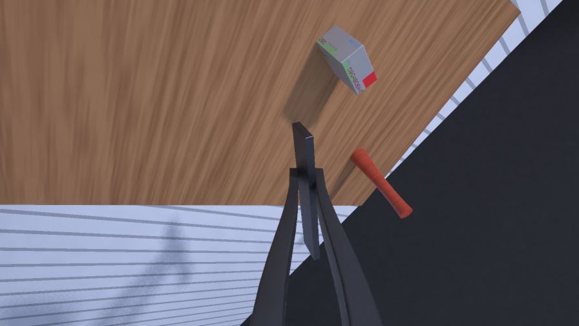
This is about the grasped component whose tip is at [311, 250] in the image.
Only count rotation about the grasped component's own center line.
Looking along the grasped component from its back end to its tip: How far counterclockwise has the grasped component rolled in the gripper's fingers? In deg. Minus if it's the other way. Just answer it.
23

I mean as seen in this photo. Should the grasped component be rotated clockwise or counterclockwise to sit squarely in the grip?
clockwise

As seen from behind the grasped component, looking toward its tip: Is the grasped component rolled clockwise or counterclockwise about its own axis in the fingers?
counterclockwise
